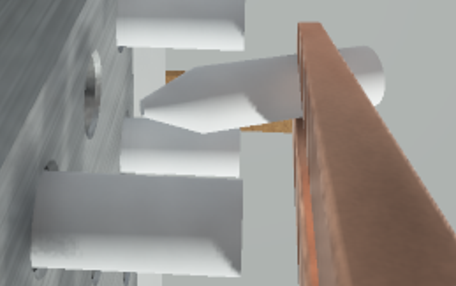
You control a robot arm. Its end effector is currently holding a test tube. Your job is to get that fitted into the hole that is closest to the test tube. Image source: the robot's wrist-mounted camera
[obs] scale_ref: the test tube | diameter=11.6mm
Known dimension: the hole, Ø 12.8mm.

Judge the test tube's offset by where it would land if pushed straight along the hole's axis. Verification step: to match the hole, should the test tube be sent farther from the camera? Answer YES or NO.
NO
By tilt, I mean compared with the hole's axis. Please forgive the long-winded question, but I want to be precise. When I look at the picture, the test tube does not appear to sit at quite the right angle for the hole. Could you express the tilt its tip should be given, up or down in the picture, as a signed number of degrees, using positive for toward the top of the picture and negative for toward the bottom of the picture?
+10°
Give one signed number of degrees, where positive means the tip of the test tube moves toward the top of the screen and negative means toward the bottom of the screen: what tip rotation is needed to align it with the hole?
10
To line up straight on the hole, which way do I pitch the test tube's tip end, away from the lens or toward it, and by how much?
Away from the lens, 22°
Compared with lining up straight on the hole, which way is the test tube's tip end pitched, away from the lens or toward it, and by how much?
Toward the lens, 22°
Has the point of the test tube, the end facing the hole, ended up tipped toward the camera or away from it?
Toward the camera
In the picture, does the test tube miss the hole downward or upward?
It misses downward in the picture.
